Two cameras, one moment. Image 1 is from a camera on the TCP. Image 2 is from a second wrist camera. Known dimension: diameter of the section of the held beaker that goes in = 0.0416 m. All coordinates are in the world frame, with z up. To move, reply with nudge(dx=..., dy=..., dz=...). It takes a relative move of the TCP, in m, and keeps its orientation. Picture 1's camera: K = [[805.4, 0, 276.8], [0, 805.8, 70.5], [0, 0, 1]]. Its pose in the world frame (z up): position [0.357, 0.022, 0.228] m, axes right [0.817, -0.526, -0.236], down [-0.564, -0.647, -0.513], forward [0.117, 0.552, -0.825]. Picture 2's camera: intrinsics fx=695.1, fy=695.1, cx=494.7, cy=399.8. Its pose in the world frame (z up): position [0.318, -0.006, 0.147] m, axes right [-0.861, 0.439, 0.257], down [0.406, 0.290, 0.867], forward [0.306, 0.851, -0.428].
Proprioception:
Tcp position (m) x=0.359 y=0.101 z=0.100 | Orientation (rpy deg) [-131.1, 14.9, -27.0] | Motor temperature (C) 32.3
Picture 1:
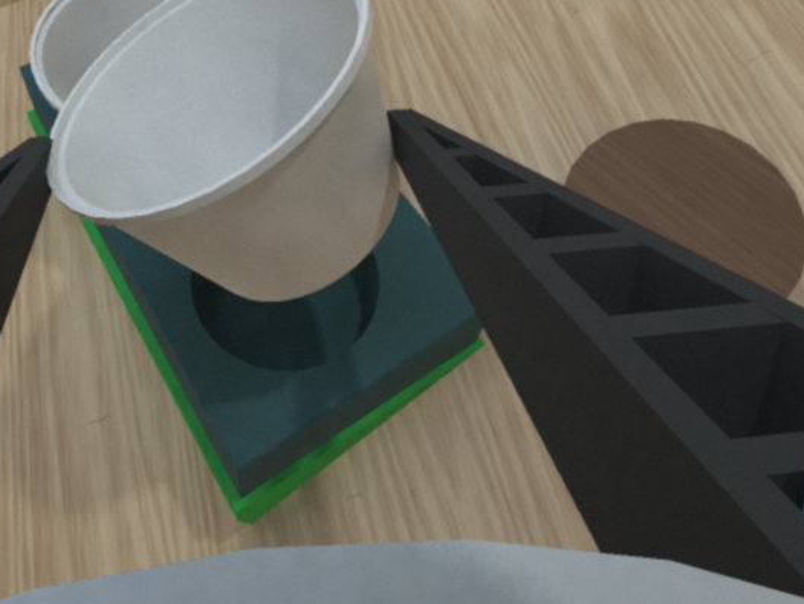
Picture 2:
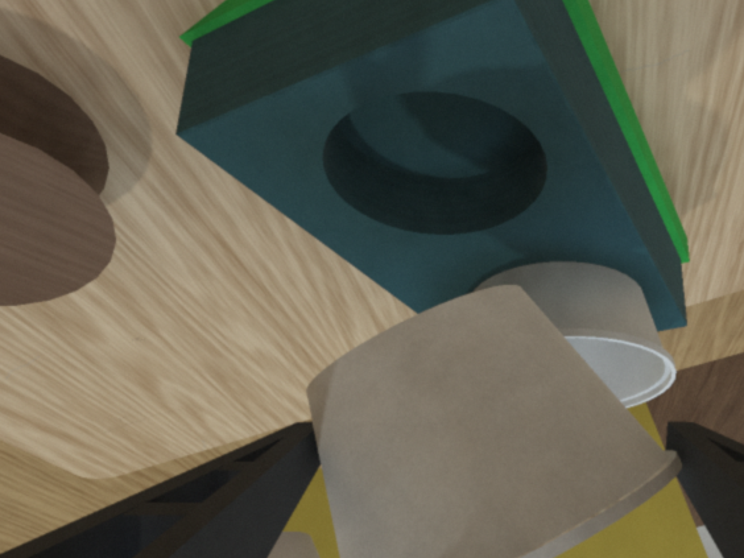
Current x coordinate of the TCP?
0.359 m
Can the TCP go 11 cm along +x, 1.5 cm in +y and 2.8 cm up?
nudge(dx=0.110, dy=0.015, dz=0.028)
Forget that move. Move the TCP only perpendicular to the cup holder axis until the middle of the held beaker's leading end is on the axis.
nudge(dx=0.001, dy=0.006, dz=0.000)
